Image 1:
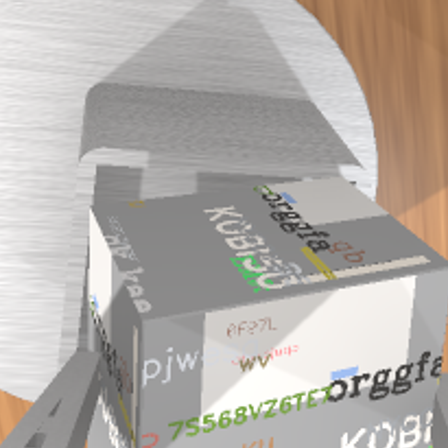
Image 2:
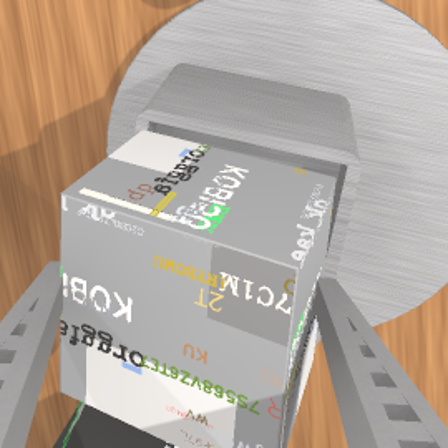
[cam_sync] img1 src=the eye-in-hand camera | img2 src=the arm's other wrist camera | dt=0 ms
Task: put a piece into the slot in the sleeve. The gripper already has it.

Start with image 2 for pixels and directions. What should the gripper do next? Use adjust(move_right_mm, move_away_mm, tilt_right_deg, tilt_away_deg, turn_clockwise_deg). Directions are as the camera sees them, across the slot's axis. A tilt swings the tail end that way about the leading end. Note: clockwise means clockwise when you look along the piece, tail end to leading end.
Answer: adjust(0.2, 0.3, 12, -2, 5)

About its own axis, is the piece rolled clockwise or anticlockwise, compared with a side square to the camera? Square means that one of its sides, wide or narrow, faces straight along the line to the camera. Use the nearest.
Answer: Anticlockwise
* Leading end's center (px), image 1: (217, 309)
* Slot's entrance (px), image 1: (213, 292)
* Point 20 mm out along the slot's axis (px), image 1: (228, 361)
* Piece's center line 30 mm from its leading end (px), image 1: (289, 423)
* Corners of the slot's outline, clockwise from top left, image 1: (96, 164), (356, 181), (315, 404), (71, 402)
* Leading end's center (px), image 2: (226, 241)
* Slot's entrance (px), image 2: (229, 230)
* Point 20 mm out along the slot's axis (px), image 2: (217, 283)
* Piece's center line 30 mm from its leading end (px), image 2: (171, 325)
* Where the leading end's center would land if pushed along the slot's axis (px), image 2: (229, 228)
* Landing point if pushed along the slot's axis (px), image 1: (214, 293)

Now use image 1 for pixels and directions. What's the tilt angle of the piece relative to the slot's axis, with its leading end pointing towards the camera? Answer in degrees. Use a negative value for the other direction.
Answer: 3

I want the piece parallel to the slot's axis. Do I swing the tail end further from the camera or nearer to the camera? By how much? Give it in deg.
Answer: Nearer, 3 degrees
